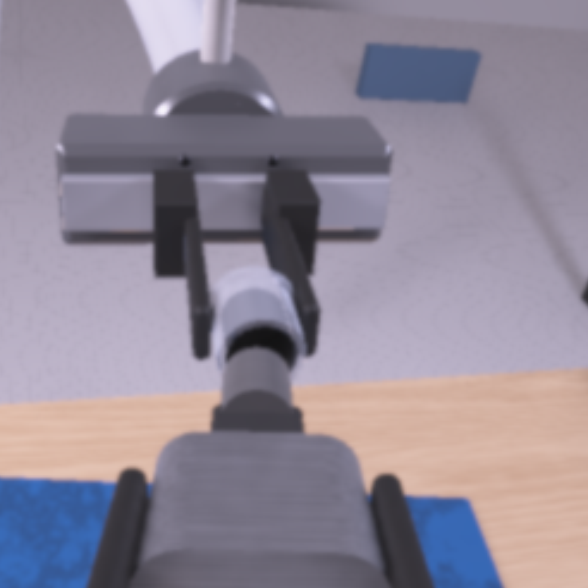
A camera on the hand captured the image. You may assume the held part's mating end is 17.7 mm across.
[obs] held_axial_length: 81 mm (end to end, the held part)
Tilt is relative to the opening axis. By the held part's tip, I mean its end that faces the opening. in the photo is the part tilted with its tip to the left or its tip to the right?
right

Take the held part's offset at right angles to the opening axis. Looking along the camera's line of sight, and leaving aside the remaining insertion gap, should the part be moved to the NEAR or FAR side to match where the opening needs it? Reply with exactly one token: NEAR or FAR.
FAR

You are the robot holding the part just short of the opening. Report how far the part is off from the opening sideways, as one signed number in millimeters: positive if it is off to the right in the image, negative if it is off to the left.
-2.6 mm

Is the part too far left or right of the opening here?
left

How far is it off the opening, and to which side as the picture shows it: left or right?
2.6 mm to the left

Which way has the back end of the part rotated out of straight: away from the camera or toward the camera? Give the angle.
Toward the camera, 12°
